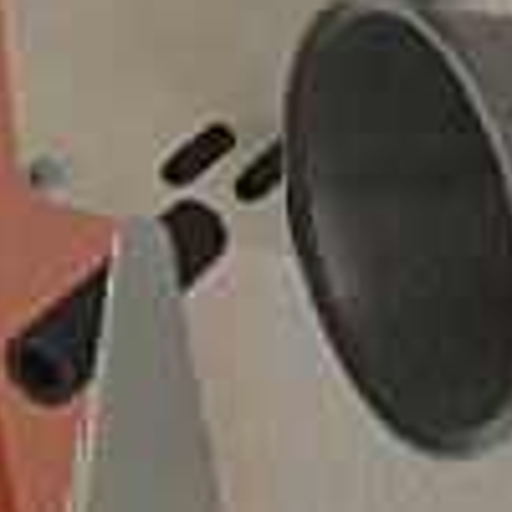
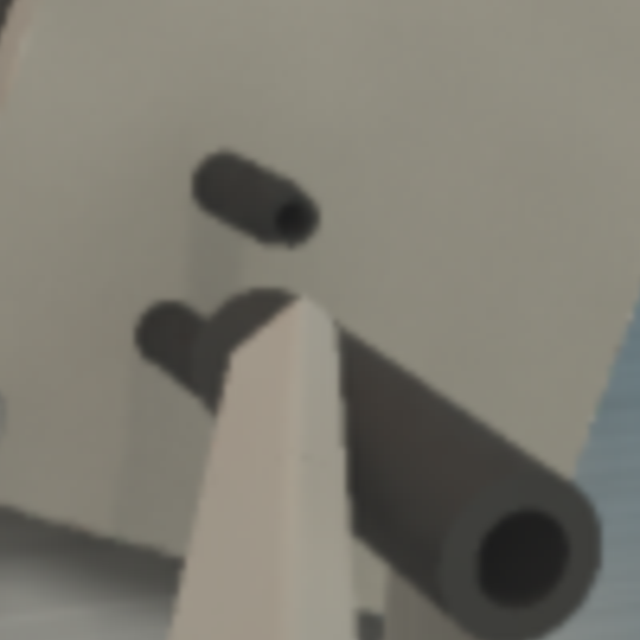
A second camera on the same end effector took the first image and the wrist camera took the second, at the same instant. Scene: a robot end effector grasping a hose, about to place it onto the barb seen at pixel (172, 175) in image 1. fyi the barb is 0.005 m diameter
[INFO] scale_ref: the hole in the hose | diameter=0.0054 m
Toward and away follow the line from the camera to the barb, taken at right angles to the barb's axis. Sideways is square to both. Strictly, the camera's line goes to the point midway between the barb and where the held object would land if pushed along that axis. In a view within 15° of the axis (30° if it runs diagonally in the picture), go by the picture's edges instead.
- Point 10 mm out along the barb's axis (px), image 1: (135, 204)
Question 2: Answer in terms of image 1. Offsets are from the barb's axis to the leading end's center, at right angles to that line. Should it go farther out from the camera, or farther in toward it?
Farther out from the camera, 4 mm.
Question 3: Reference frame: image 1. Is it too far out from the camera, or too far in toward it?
Too far in toward the camera, 4 mm.
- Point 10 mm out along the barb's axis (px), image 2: (348, 248)
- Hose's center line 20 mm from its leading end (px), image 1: (120, 298)
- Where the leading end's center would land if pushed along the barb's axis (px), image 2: (212, 327)
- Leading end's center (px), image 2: (258, 357)
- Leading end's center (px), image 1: (196, 231)
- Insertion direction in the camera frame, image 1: [0.53, -0.34, 0.78]
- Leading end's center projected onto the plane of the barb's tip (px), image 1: (227, 204)
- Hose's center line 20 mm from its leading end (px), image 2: (383, 452)
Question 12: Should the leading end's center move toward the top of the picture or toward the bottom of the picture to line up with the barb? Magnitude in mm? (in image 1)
Up, 8 mm
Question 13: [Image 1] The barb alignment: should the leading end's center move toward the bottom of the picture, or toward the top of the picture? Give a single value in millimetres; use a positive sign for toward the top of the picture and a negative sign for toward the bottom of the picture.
8
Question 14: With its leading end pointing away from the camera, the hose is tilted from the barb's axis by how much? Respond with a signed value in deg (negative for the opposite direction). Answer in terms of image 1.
2.7
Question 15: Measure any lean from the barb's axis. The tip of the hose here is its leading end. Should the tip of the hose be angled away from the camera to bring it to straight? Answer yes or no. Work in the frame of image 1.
no
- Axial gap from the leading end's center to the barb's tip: 9 mm
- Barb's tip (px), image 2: (293, 219)
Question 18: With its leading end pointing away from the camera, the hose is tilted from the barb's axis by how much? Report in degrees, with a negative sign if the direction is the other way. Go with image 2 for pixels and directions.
-2.0
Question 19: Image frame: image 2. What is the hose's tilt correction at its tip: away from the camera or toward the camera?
The tip needs 2.0° away from the camera.
